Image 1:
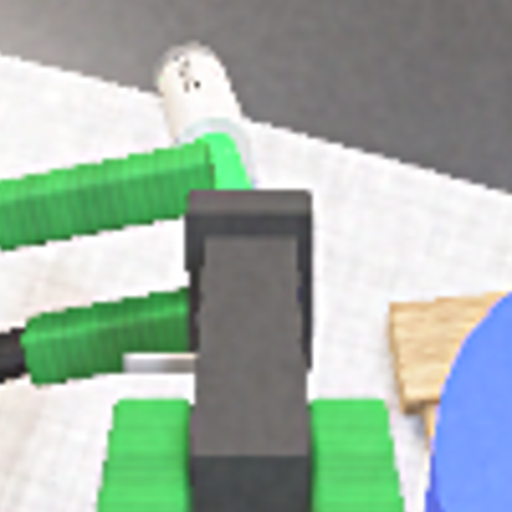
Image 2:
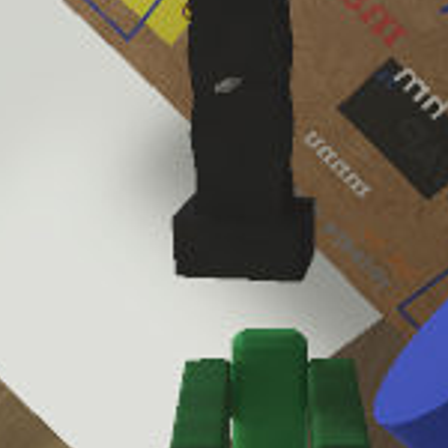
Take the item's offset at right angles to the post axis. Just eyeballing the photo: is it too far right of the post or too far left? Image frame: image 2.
It's too far left.

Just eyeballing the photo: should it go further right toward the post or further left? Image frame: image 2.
It should go further right.

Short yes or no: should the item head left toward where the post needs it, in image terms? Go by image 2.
No

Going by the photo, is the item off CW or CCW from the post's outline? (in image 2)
It's off 11° CW.

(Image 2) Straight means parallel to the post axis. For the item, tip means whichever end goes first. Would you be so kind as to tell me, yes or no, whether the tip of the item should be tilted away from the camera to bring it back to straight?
No

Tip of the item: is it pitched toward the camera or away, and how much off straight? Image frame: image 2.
Away, 6°

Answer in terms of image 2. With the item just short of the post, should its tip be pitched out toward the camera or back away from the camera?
Out toward the camera
